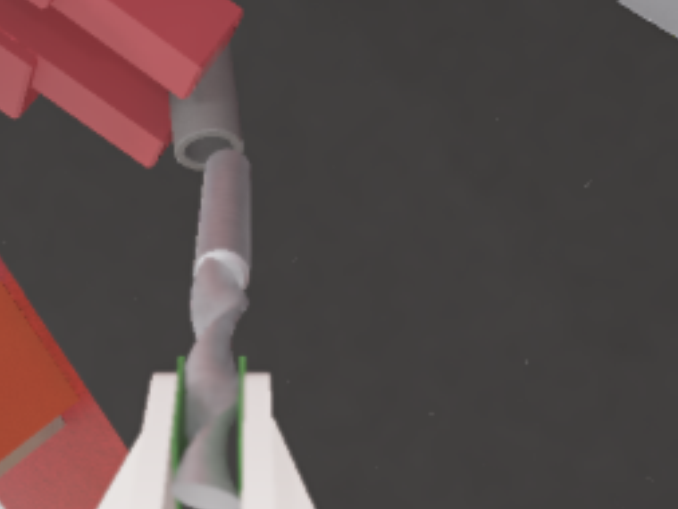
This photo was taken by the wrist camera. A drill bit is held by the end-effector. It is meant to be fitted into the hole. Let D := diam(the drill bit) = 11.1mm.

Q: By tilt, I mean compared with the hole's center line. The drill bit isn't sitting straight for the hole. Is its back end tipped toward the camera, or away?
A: Toward
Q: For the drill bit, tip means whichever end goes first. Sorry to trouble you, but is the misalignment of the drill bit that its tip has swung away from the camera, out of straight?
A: Yes
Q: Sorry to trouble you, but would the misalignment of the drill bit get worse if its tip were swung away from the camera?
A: Yes
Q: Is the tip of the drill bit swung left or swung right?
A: It's swung right.
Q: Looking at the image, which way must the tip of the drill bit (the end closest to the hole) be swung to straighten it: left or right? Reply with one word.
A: left
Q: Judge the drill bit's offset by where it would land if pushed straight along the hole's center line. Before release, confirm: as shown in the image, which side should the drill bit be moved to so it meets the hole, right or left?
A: Left
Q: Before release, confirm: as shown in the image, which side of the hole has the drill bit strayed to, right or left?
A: Right
